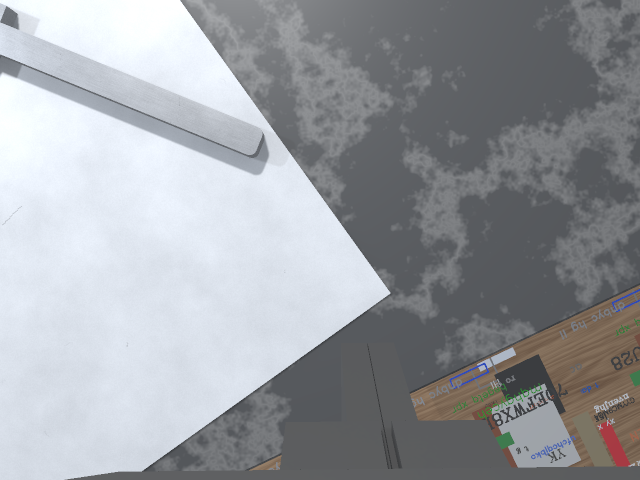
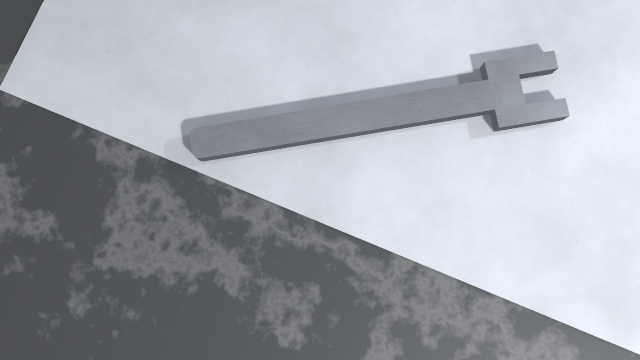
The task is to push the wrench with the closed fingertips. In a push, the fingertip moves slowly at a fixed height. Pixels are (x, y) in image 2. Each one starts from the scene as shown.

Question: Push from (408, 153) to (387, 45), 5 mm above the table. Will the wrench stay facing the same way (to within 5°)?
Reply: No.

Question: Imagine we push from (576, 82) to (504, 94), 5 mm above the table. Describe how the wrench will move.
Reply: It slides along with almost no turn.
